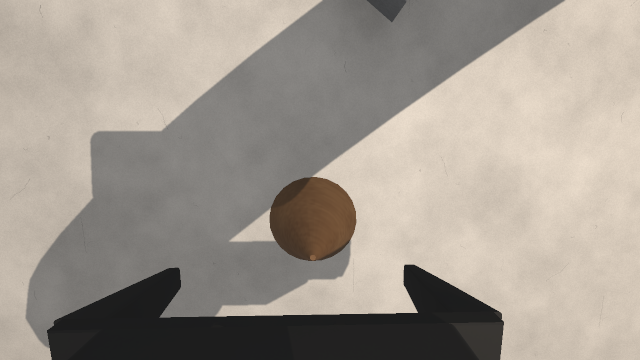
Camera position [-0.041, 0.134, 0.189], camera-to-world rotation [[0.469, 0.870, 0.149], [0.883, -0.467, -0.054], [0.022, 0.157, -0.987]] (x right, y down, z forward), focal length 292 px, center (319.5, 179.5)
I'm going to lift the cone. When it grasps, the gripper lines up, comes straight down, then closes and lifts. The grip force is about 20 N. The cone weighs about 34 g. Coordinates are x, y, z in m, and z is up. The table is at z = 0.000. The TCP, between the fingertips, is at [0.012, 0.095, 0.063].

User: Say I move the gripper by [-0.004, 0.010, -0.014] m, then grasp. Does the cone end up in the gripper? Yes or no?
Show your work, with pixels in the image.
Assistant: Open fingertips: [204, 248] and [408, 246]
Their height above the table: 0.049 m
Way in: clear.
The fingers overlap it by 0.011 m from their tips.
Width at the pads: 0.012 m
Once gripped, the pads press on it about 25° from head-on.
Weight: about 34 g
Center of mass: [313, 227], 0.000 m horizontally from the middle of where it's gripped
The pads can hold that.
Answer: Yes

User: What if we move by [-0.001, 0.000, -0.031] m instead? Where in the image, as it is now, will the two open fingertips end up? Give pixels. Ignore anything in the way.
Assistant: [204, 249] and [386, 247]

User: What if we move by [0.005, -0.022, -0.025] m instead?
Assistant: [172, 280] and [358, 277]

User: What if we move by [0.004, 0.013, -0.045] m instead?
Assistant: [236, 237] and [403, 235]

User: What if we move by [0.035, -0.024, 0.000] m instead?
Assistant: [177, 359] and [390, 355]

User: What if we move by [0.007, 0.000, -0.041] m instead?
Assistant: [217, 253] and [387, 251]

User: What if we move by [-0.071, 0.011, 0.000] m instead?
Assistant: [111, 126] and [356, 125]
